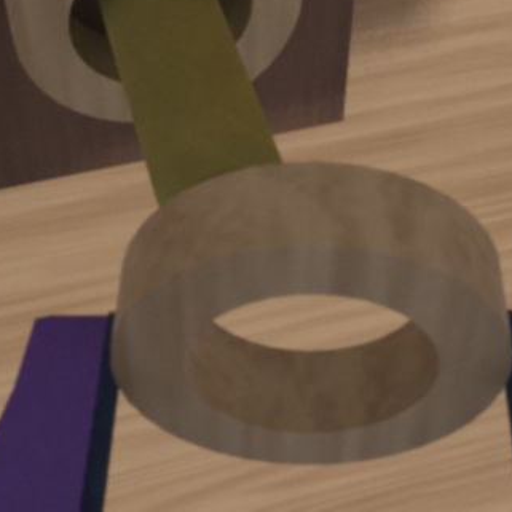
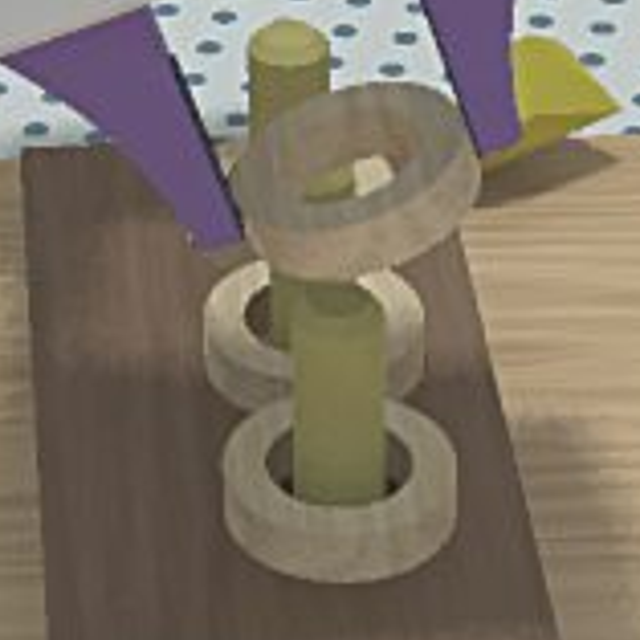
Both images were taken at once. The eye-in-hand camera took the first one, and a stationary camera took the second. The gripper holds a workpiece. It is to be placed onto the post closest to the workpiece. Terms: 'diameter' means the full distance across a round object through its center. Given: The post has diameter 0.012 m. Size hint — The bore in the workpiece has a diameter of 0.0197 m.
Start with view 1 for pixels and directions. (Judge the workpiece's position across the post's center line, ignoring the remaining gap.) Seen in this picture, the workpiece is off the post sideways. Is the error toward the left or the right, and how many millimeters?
Toward the right, 4 mm

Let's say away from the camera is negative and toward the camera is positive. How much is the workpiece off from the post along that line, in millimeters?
+2 mm

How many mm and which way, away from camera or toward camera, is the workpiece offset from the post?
2 mm toward the camera.

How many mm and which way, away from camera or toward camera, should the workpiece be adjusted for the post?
2 mm away from the camera.

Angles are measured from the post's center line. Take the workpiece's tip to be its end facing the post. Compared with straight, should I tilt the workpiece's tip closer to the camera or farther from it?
Closer to the camera.

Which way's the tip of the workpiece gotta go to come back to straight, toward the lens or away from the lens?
Toward

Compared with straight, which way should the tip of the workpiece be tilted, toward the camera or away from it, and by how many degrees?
Toward the camera, 4°

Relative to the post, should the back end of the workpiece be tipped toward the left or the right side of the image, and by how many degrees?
Toward the right side, 17 degrees

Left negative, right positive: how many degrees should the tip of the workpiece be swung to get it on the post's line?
-17°

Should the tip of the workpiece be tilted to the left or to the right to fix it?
The tip should be tilted to the left.
